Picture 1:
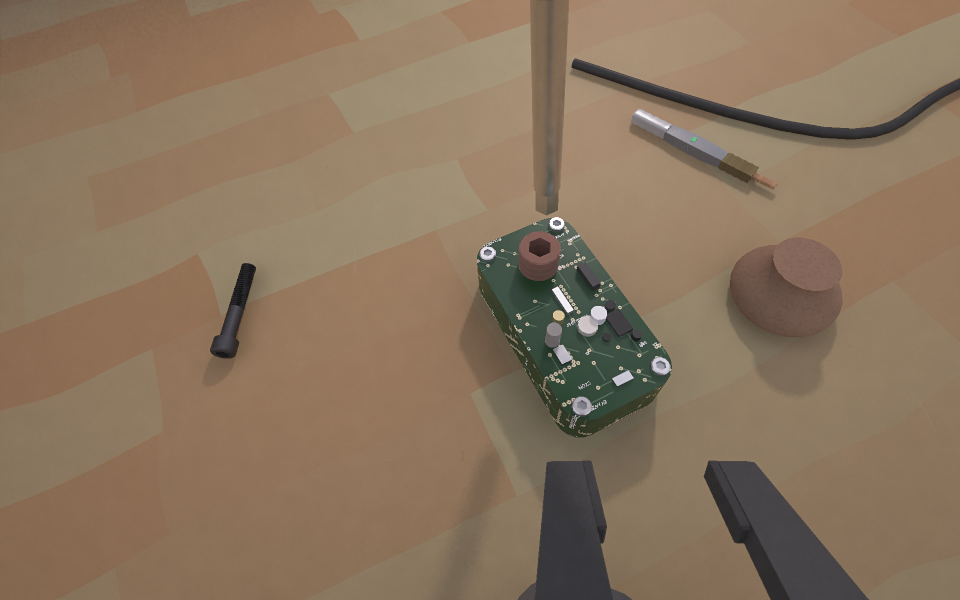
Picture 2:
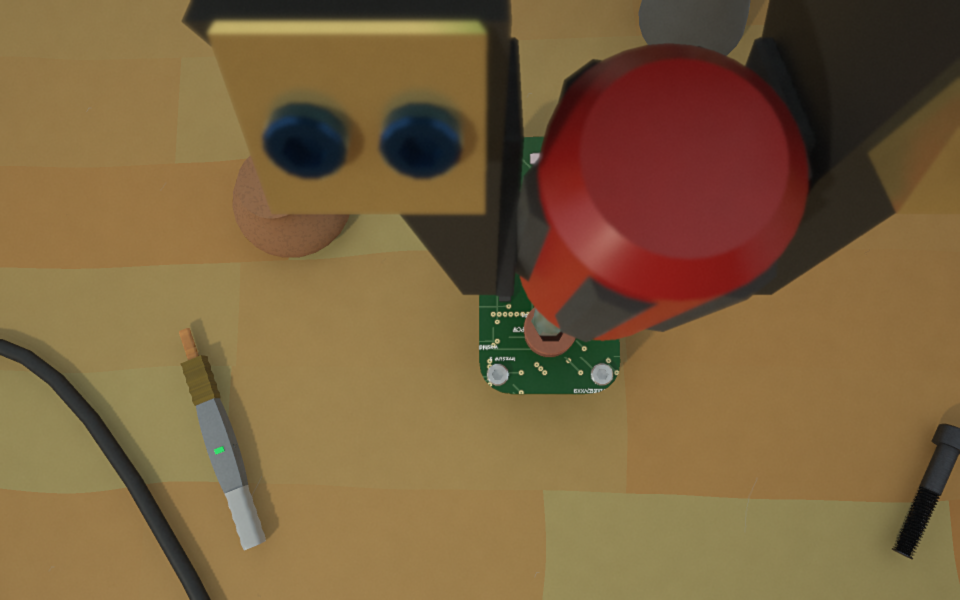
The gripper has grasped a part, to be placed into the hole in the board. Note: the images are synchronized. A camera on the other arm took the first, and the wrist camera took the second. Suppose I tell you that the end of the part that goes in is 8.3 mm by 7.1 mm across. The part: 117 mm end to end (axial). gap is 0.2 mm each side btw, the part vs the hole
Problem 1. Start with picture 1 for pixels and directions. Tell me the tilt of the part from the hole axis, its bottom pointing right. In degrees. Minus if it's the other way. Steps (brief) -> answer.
Bottom at (546, 206)
50 mm back along its center line: (548, 75)
If it were straight, that would be at (560, 70)
The difference has a component of 11.0 px left
At about 4.16 px/mm, that's 11.0 / 4.16 = 2.6 mm
Its back end leans asin(2.6 / 50) = 3° that way, so its bottom points right
Final answer: 3
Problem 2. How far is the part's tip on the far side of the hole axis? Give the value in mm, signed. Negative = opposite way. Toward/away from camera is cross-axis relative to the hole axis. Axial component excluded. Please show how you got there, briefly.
Bottom at (546, 206), hole at (539, 247)
Gap along the axis ≈ 20.8 mm
Pushed straight in, it lands at (542, 244)
Its miss has a component of 2.8 px away from the camera
Scale that way ≈ 2.26 px/mm
Offset = 2.8 / 2.26 = 1.2 mm
Final answer: 1.2
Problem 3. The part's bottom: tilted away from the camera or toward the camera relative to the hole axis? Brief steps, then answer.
Bottom at (546, 206)
50 mm back along its center line: (548, 75)
If it were straight, that would be at (560, 70)
The difference has a component of 5.1 px toward the camera
At about 2.66 px/mm, that's 5.1 / 2.66 = 1.9 mm
Its back end leans asin(1.9 / 50) = 2° that way, so its bottom points away from the camera
Final answer: Away
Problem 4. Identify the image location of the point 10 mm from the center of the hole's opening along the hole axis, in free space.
(541, 229)
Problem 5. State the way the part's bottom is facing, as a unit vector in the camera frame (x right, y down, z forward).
[0.10, 0.48, 0.87]
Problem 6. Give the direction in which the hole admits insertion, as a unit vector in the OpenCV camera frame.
[0.05, 0.51, 0.86]
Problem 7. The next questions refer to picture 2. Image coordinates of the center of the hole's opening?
(550, 328)
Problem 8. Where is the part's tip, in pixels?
(547, 321)
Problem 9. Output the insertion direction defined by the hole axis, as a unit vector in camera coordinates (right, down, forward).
[0.07, 0.14, 0.99]
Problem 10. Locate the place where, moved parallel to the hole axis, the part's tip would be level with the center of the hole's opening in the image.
(545, 329)
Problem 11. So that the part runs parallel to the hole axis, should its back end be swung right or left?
Left
